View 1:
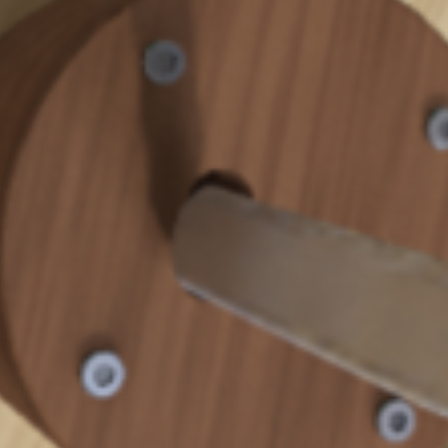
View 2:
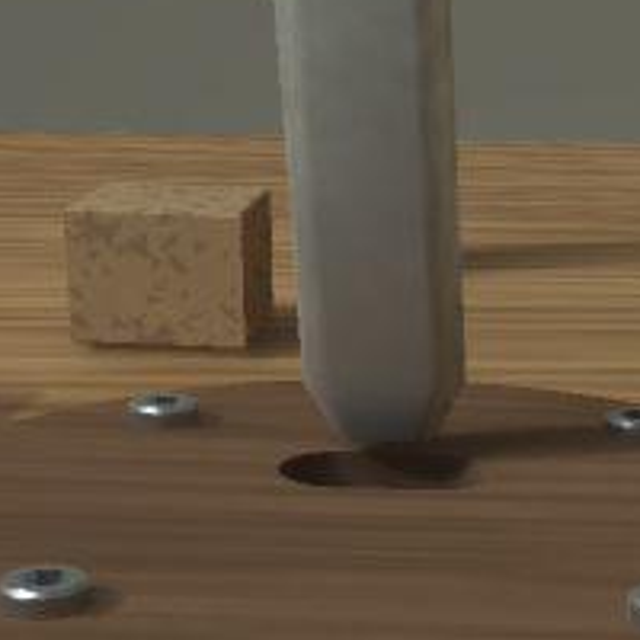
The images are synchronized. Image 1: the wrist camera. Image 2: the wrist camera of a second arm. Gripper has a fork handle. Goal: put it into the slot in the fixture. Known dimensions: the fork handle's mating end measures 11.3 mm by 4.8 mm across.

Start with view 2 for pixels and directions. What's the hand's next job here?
Swing the fork handle's tail end 3° right and 2° away from the camera, pivoting on its leading end. Turn it 4° counterclockwise, as seen from its tail end. Move the fork handle 4 mm toward the camera. Then slide it straight in.
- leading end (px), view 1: (186, 231)
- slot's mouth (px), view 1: (215, 234)
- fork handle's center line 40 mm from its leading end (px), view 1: (381, 310)
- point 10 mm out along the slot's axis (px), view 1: (253, 244)
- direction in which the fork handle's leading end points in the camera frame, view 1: [-0.35, 0.00, 0.94]
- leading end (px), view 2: (388, 434)
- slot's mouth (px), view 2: (388, 470)
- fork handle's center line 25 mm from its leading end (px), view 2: (366, 68)
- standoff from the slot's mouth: 1 mm
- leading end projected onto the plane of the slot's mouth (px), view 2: (388, 452)
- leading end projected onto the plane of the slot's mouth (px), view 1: (181, 230)
